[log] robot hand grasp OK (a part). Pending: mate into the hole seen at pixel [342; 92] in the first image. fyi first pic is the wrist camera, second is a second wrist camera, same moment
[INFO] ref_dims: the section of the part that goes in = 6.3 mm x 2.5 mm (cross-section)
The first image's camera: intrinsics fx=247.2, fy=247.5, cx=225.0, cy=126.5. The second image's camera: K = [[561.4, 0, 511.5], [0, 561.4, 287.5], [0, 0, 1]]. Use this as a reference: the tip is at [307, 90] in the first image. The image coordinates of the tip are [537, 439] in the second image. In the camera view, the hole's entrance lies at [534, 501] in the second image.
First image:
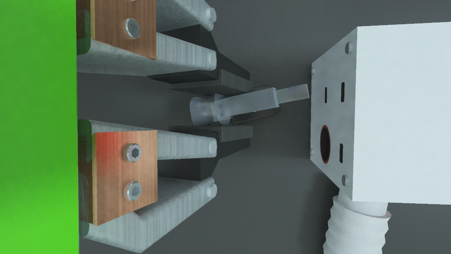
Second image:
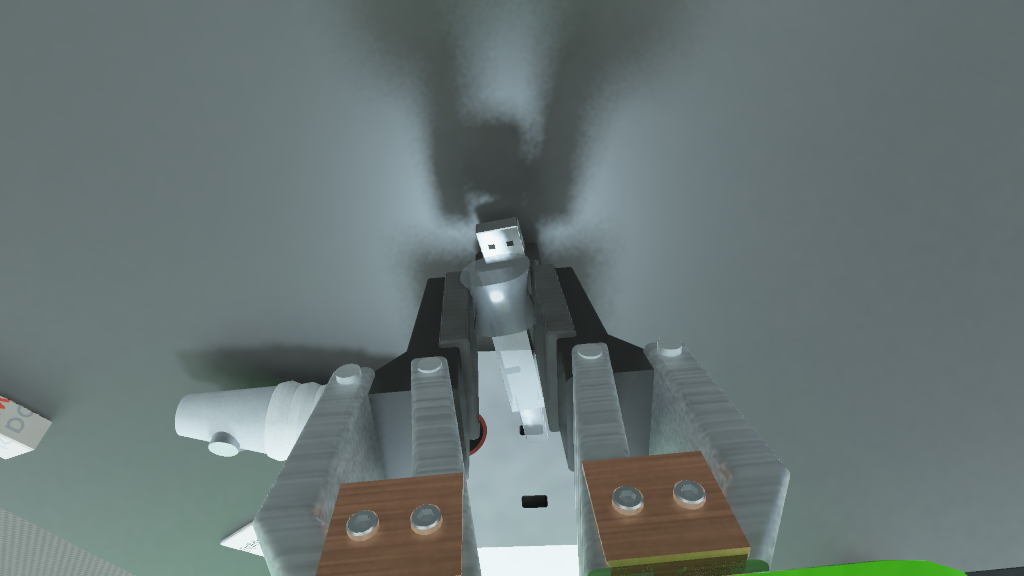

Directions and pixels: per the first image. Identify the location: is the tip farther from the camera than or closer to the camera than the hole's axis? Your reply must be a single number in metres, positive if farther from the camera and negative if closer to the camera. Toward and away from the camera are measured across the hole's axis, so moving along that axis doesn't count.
+0.0141

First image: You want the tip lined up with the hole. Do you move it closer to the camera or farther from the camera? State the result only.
closer

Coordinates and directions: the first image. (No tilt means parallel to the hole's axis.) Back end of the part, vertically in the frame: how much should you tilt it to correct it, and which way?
11°, up

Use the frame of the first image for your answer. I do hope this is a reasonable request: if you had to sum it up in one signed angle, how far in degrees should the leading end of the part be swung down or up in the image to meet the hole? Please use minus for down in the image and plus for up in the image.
-11°

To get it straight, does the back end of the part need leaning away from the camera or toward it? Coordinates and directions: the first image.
Toward the camera

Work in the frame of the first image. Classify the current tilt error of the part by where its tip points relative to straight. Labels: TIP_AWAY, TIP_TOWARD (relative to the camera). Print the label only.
TIP_TOWARD

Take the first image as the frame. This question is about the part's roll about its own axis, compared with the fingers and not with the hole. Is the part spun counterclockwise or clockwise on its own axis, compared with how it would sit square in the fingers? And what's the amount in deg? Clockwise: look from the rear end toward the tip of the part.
5° clockwise

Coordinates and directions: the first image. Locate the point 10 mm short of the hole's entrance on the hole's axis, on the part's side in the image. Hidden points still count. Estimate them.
[315, 92]

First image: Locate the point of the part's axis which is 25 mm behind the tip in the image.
[254, 101]

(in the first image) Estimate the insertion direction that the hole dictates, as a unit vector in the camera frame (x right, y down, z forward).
[0.99, 0.00, -0.13]

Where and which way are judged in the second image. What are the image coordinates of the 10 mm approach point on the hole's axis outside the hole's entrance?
[534, 485]

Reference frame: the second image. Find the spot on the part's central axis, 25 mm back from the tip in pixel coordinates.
[520, 371]

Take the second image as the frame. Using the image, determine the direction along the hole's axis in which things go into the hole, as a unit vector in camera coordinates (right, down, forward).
[0.03, 0.71, 0.71]

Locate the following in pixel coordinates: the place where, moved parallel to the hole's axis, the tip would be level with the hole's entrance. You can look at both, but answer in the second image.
[537, 456]

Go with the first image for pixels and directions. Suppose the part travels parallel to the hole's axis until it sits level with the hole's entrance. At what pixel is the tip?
[331, 90]

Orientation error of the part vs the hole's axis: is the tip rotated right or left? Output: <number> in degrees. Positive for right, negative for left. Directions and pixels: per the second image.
+11

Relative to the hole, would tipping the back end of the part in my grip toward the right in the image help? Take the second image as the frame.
Yes
